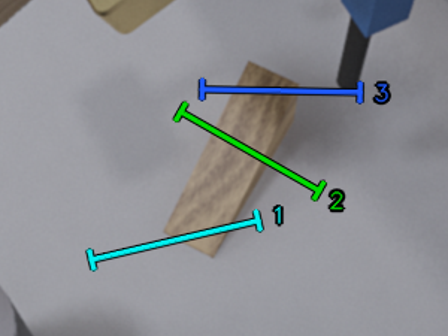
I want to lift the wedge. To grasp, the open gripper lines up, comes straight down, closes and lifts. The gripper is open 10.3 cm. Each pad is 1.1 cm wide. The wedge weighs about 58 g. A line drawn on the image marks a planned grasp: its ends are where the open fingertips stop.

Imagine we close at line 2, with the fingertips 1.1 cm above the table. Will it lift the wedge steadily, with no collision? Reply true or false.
true
